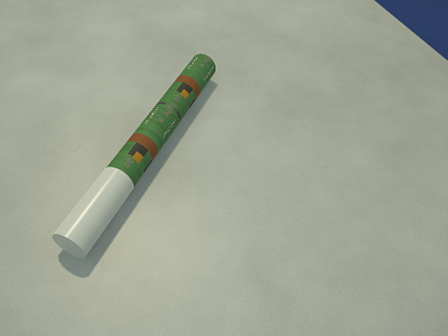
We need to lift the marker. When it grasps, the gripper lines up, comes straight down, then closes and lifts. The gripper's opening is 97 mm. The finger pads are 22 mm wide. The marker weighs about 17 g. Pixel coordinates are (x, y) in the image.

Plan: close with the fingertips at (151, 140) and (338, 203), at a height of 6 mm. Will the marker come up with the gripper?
No.
